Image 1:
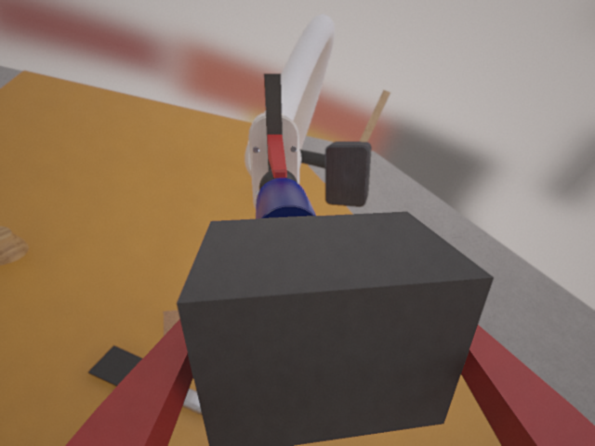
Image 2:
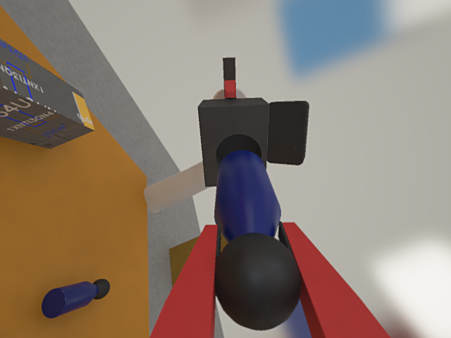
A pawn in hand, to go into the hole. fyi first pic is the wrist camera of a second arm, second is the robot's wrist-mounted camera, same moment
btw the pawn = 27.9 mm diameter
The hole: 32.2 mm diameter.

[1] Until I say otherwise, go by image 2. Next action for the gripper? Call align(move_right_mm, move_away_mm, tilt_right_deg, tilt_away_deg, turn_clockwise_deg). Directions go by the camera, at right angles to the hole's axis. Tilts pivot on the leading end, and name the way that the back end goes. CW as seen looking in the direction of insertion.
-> align(-0.4, 0.1, 0, 0, 0)
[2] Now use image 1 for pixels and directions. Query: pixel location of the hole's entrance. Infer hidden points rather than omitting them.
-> x=295, y=273
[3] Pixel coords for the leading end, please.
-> x=288, y=237
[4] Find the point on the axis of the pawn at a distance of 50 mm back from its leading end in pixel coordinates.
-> x=281, y=198
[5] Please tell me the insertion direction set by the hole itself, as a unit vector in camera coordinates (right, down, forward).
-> [0.13, 0.41, -0.90]
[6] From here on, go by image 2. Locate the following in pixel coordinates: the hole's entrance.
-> x=238, y=156
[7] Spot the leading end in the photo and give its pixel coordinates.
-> x=241, y=172
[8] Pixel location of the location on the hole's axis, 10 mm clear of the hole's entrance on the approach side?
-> x=239, y=162
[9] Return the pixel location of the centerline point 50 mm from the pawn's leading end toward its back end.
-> x=249, y=229
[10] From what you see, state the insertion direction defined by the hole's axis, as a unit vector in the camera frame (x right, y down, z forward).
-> [0.00, -0.43, 0.90]
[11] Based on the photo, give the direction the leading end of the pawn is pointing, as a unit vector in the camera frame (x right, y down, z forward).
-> [0.00, -0.43, 0.90]
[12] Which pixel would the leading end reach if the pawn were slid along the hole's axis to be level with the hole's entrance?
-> x=239, y=156
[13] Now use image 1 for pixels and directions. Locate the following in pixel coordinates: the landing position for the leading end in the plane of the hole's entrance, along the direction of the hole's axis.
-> x=295, y=272
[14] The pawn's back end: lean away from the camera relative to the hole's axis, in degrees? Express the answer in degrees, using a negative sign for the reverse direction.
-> 0
